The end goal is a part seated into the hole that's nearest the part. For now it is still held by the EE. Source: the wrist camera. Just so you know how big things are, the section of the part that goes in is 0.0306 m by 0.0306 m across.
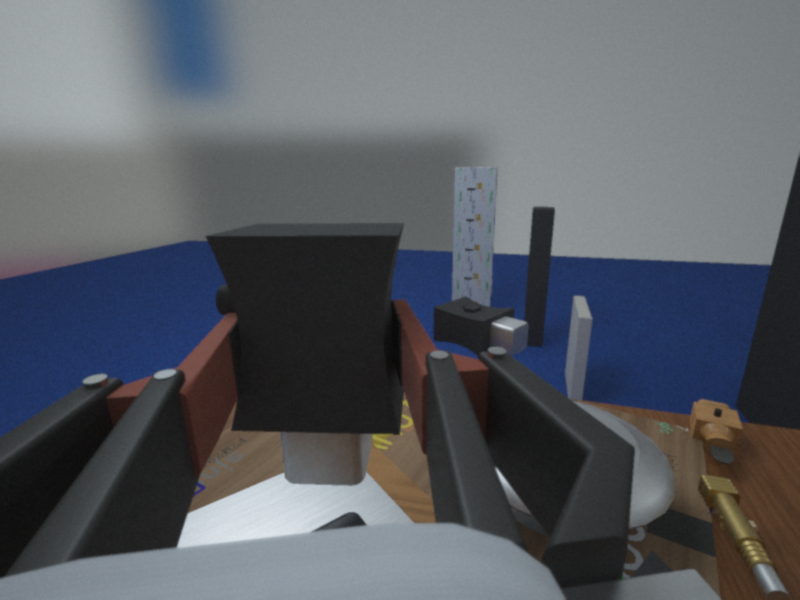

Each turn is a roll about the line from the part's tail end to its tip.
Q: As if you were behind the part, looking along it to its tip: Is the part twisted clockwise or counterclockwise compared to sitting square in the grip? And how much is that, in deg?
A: Clockwise, 11°
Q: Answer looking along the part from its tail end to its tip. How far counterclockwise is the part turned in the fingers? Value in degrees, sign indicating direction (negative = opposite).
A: -11
